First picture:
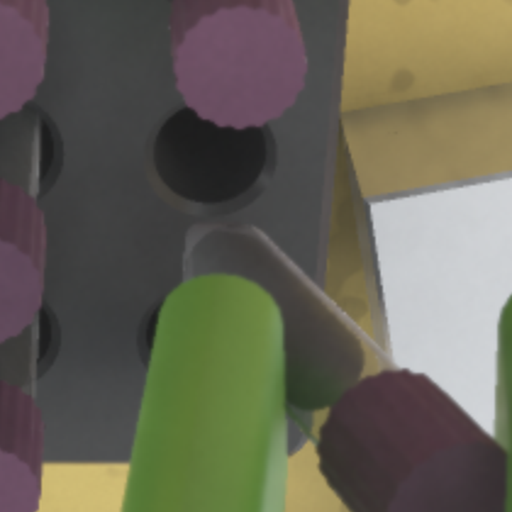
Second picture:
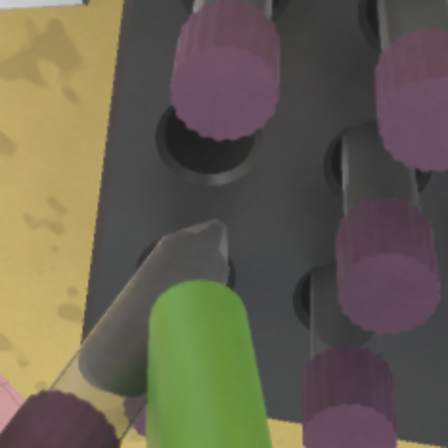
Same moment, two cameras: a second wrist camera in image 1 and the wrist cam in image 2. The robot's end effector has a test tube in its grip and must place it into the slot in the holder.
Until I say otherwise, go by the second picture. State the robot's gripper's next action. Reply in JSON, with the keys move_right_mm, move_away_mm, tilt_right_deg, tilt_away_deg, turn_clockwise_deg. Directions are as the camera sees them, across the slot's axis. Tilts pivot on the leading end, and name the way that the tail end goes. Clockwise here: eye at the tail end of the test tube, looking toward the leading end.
{"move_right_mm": -2.1, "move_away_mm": -1.0, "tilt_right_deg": 19, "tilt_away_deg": -3, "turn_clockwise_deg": 0}
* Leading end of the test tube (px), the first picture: [197, 234]
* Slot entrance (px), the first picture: [210, 157]
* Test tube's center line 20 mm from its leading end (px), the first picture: [289, 333]
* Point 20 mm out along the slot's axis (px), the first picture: [222, 256]
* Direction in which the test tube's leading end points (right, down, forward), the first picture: [-0.45, -0.36, 0.82]
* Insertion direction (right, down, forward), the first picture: [-0.14, -0.44, 0.89]
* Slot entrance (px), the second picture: [208, 139]
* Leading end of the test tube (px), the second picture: [217, 227]
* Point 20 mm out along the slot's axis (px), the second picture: [198, 230]
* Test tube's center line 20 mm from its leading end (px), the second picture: [143, 331]
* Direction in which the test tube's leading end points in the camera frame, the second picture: [0.45, -0.51, 0.73]
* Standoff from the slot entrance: 18 mm
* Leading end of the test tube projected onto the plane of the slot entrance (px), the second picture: [225, 148]
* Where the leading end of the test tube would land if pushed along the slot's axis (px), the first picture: [188, 149]

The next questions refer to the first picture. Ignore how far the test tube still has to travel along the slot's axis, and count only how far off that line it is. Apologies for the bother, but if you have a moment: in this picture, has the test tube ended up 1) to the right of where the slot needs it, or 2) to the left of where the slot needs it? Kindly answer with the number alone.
2

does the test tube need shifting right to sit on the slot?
yes

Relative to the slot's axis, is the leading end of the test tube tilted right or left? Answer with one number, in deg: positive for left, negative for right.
19

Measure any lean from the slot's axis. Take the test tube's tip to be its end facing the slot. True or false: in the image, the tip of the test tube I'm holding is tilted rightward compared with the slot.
False
